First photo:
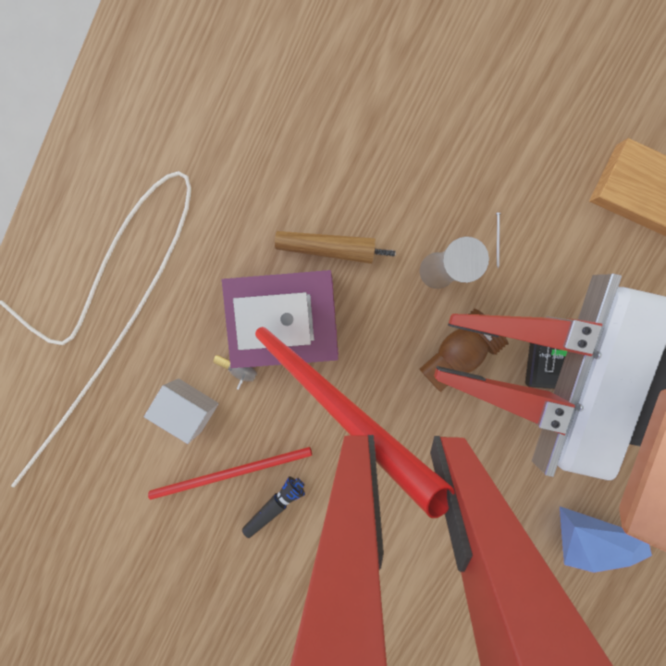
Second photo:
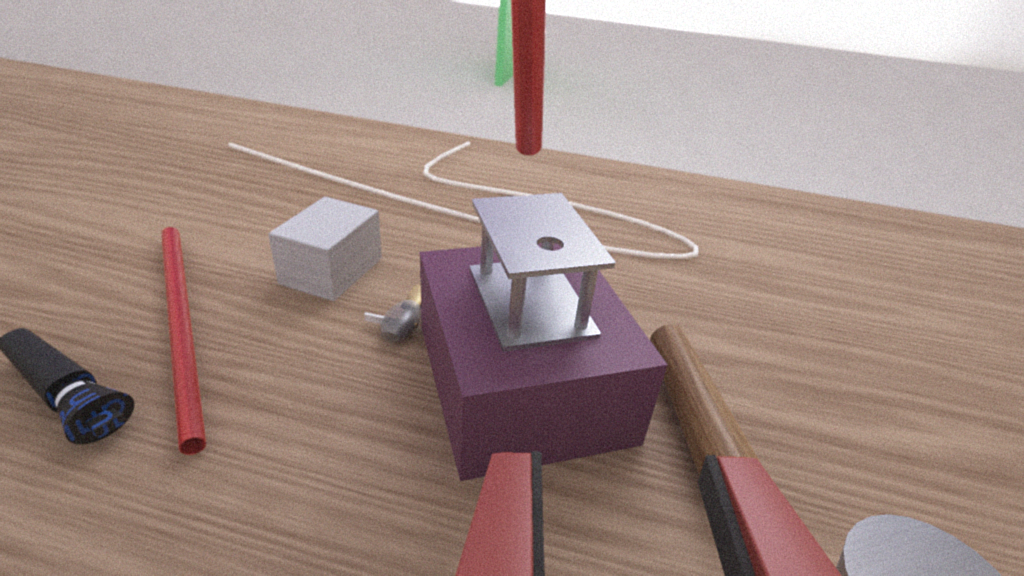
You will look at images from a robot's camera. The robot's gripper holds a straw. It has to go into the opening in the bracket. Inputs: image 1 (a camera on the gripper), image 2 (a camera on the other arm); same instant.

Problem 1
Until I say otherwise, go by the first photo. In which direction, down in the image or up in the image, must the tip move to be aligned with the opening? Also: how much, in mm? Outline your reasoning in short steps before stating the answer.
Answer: Tip at (261, 333), opening at (286, 319)
Gap along the axis ≈ 30.6 mm
Pushed straight in, it lands at (271, 330)
Its miss has a component of 11.0 px down in the image
Scale that way ≈ 1.43 px/mm
Offset = 11.0 / 1.43 = 7.7 mm
=> up, 7.7 mm
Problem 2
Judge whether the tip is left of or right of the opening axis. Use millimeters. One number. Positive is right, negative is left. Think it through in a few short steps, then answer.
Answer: Tip at (261, 333), opening at (286, 319)
Gap along the axis ≈ 30.6 mm
Pushed straight in, it lands at (271, 330)
Its miss has a component of 15.3 px left
Scale that way ≈ 1.42 px/mm
Offset = 15.3 / 1.42 = 10.8 mm
=> -10.8
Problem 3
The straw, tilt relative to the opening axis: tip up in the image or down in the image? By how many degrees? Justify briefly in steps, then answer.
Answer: Tip at (261, 333)
50 mm back along its center line: (288, 358)
If it were straight, that would be at (238, 341)
The difference has a component of 19.0 px down in the image
At about 2.06 px/mm, that's 19.0 / 2.06 = 9.2 mm
Its back end leans asin(9.2 / 50) = 11° that way, so its tip points up in the image
=> up, 11°
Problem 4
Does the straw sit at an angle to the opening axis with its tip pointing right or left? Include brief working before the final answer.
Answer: Tip at (261, 333)
50 mm back along its center line: (288, 358)
If it were straight, that would be at (238, 341)
The difference has a component of 47.2 px right
At about 2.06 px/mm, that's 47.2 / 2.06 = 22.9 mm
Its back end leans asin(22.9 / 50) = 27° that way, so its tip points left
=> left
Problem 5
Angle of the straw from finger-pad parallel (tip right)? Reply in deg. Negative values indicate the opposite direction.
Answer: -27
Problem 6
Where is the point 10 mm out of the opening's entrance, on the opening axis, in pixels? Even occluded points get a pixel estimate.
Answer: (284, 319)
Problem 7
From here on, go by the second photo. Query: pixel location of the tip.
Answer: (528, 144)
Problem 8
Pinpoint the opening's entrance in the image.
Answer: (550, 243)
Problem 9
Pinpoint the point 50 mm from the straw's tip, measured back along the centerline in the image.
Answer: (528, 9)
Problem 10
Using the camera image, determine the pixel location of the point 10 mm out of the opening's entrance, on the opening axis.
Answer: (553, 217)
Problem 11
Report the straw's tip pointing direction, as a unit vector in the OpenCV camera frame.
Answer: [0.03, 0.44, 0.90]
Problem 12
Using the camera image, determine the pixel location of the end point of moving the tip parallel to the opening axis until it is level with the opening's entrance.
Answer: (521, 228)
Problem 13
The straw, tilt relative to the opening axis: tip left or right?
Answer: right
